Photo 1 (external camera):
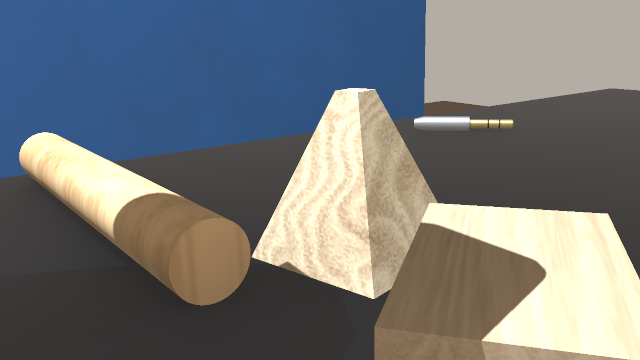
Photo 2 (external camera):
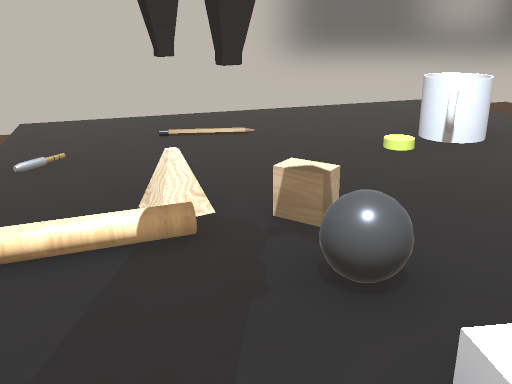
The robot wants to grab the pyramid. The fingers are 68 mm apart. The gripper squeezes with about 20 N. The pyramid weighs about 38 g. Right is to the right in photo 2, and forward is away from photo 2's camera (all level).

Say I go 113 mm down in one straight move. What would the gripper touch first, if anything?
Nothing
